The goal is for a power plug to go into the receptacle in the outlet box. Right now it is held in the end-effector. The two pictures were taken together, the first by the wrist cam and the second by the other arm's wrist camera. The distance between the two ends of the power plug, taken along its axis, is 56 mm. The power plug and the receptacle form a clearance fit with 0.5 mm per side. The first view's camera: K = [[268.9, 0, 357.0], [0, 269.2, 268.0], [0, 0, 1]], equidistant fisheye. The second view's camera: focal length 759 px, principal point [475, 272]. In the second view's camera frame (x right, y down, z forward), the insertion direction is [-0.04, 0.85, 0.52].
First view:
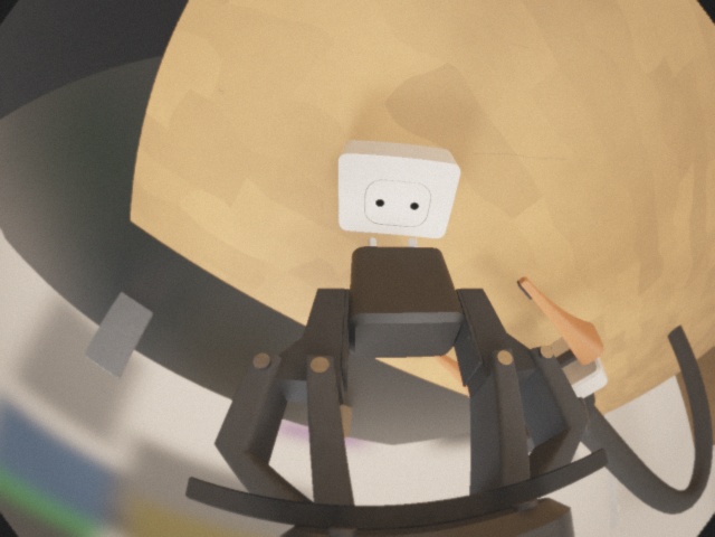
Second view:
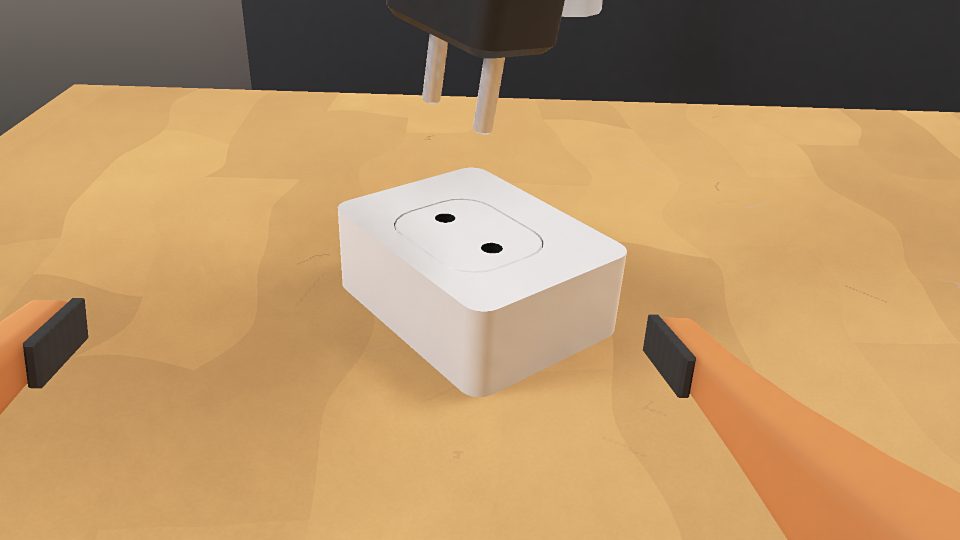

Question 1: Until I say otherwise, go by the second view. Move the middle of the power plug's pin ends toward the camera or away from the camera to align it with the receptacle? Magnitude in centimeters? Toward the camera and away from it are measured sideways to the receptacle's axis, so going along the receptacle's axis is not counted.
Toward, 0.08 cm

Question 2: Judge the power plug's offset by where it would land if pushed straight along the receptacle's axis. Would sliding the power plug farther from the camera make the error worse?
Yes

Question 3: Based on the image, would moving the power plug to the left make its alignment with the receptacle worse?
Yes

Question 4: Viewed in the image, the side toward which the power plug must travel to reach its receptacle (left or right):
Right

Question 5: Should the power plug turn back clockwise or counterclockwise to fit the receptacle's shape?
clockwise

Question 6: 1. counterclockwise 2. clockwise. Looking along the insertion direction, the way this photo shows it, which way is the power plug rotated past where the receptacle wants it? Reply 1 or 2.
1
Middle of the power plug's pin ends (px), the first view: [392, 241]
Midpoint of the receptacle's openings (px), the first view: [397, 204]
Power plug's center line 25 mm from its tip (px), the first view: [397, 277]
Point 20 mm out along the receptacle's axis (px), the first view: [398, 225]
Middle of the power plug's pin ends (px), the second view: [455, 115]
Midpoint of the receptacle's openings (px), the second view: [467, 232]
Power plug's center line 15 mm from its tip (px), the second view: [465, 50]
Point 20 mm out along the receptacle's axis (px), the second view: [470, 157]
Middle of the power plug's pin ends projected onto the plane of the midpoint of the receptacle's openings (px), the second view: [453, 230]
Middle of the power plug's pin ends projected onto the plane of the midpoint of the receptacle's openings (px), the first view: [391, 207]
